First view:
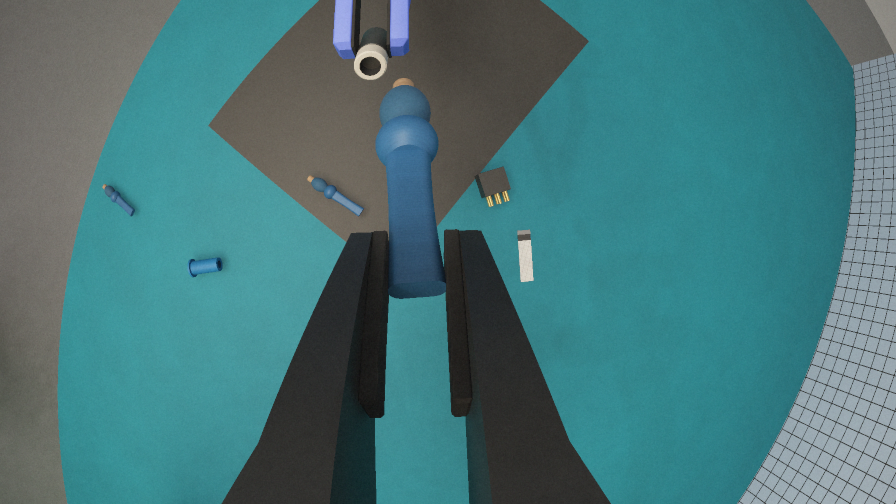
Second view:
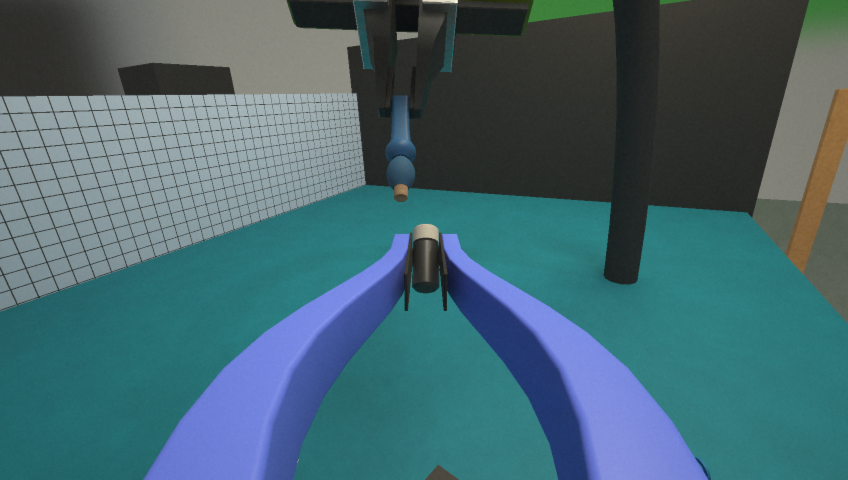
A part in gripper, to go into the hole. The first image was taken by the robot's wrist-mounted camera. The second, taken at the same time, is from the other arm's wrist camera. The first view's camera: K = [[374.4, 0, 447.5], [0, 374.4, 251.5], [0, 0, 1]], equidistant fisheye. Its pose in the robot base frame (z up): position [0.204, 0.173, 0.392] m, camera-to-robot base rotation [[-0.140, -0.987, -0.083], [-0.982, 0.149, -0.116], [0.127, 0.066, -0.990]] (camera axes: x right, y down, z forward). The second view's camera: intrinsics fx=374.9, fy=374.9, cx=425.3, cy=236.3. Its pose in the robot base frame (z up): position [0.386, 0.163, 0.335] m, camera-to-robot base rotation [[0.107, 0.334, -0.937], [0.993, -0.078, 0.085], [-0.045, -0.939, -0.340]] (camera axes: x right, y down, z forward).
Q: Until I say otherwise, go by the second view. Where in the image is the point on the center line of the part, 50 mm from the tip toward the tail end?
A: [400, 112]

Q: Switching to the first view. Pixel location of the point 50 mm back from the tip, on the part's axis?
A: [413, 242]

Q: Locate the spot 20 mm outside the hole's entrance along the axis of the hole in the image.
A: [363, 98]

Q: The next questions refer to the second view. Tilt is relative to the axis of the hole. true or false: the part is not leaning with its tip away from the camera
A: true

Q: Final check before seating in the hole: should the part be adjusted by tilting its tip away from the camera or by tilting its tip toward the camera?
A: It should be adjusted by tilting its tip 2.6° away from the camera.

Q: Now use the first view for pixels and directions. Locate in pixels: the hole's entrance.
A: [370, 66]

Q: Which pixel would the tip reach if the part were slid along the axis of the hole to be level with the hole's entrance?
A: [404, 64]

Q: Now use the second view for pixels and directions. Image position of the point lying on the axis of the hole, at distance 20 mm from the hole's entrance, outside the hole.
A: [425, 187]

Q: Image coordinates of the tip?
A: [400, 198]

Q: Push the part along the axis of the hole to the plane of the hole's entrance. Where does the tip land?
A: [399, 229]

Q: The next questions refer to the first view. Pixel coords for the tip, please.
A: [403, 86]

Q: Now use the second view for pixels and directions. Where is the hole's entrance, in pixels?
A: [425, 229]

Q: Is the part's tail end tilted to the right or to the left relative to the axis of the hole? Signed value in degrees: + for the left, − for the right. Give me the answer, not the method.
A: +2.1

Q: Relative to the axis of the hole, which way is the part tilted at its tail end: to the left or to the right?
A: Left

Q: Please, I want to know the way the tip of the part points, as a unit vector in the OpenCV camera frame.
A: [0.04, 0.86, -0.52]

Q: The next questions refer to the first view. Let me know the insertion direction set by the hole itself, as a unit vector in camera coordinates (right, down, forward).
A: [-0.08, -0.79, 0.61]
